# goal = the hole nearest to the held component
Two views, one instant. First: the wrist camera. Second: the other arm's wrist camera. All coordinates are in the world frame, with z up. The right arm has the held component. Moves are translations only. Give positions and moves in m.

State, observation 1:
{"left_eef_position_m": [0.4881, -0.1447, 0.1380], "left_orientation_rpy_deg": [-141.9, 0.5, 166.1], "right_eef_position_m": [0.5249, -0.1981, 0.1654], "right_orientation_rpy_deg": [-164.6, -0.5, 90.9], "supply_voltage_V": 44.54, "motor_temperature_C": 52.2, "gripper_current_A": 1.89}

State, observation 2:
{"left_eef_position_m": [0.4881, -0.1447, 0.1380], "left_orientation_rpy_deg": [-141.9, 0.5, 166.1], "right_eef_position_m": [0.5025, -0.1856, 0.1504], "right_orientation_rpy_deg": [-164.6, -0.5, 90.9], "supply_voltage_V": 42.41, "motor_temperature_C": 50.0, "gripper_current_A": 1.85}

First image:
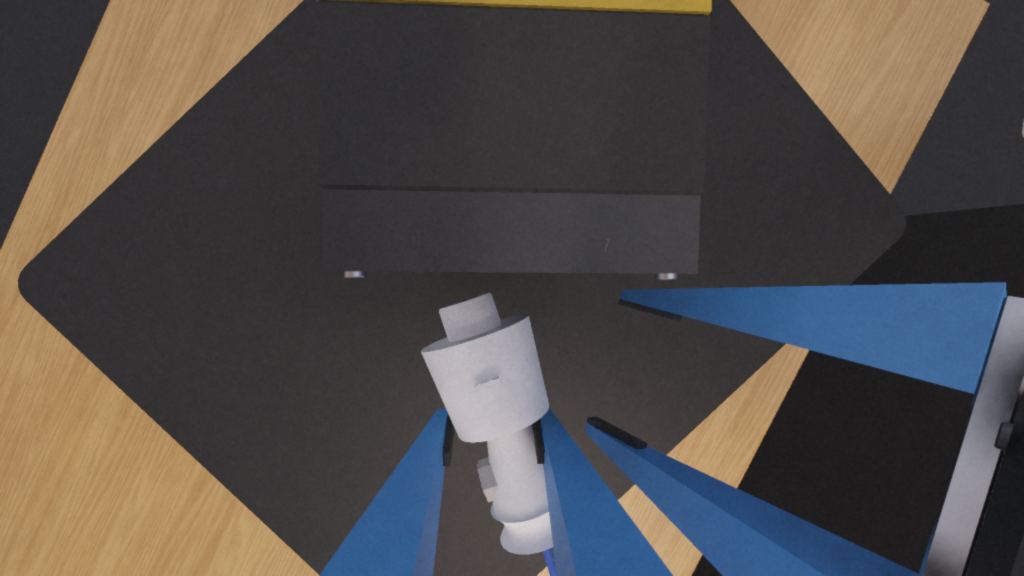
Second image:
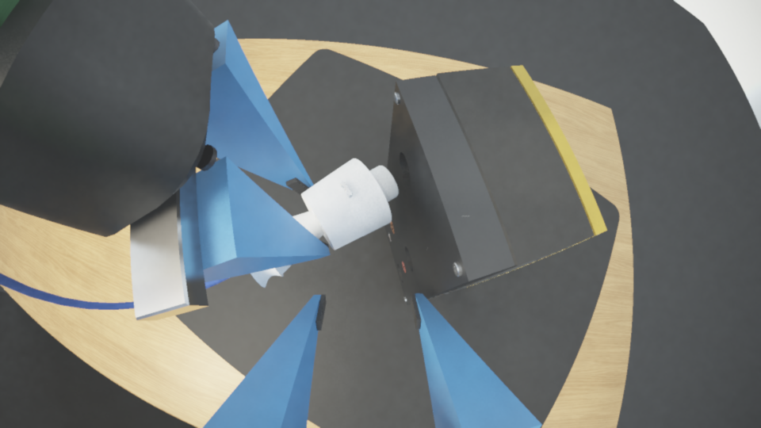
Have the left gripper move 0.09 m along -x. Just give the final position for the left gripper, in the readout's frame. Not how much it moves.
[0.3981, -0.1447, 0.1380]

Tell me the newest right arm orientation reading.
[-164.6, -0.5, 90.9]
